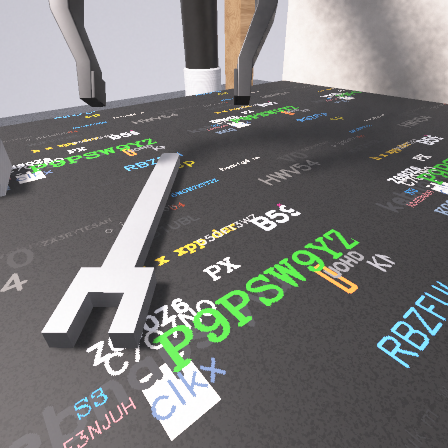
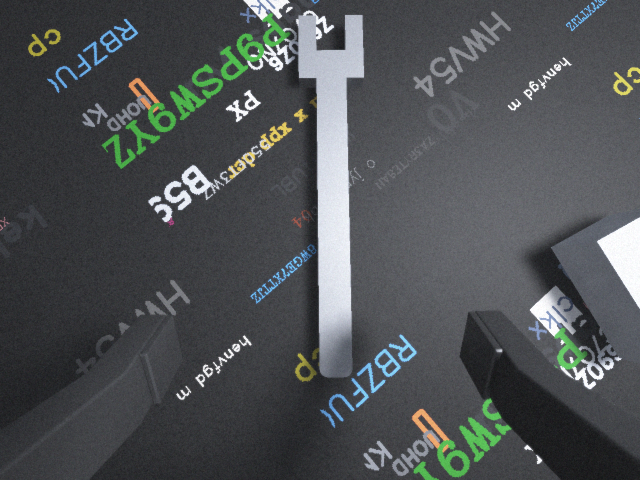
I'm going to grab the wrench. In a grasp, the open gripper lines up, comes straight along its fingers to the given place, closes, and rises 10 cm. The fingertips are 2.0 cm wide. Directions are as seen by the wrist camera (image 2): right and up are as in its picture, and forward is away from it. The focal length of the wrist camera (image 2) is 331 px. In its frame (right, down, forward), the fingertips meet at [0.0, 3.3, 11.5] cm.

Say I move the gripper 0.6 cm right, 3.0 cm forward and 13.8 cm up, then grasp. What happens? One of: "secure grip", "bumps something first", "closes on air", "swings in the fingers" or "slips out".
closes on air
